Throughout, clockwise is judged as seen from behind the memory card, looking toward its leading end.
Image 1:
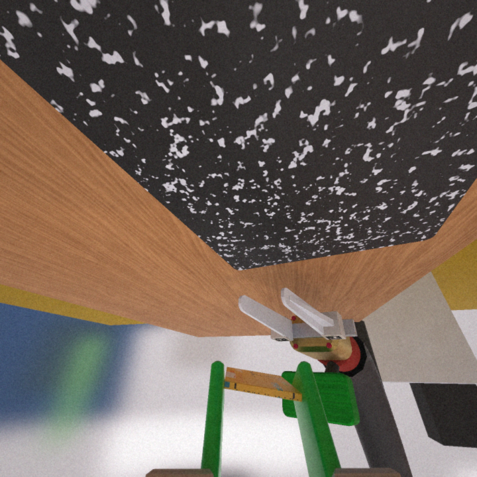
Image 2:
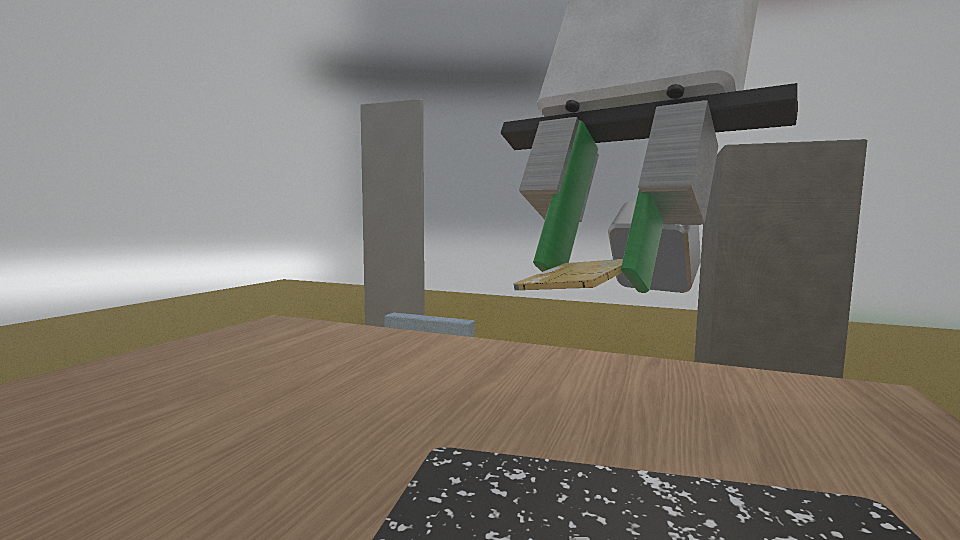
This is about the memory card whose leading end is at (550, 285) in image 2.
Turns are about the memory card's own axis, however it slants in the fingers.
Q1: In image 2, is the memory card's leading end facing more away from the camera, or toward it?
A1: toward
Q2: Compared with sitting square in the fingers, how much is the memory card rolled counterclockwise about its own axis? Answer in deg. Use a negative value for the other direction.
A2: -8
